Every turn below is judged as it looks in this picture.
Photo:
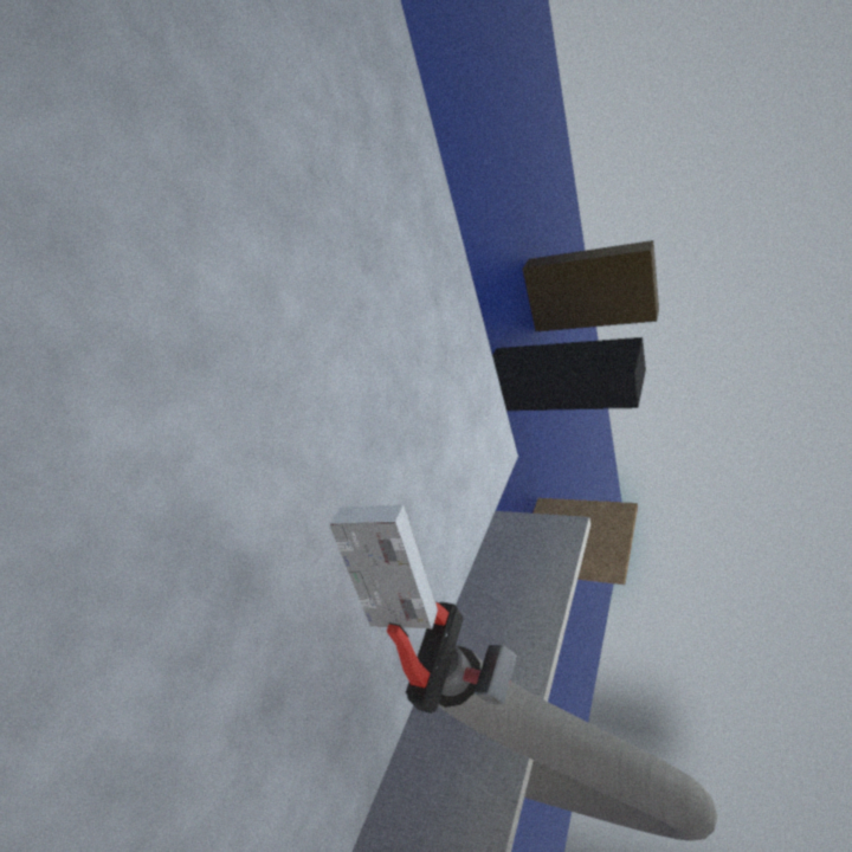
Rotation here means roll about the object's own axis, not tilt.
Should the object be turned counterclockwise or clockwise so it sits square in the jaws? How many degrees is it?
10 deg clockwise

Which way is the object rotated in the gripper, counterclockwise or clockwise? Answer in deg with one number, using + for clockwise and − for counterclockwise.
-10

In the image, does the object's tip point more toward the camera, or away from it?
Toward
